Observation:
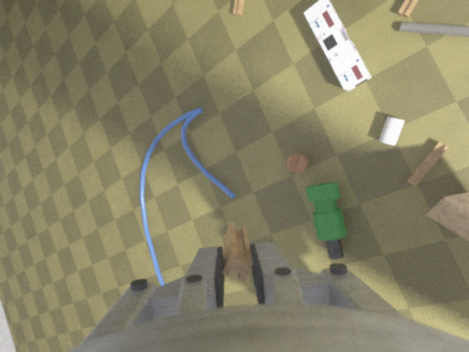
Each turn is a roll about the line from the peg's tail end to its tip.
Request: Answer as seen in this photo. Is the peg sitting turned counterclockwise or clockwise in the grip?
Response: Clockwise

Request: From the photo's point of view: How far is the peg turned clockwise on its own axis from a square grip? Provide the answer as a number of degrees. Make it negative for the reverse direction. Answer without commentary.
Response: 27
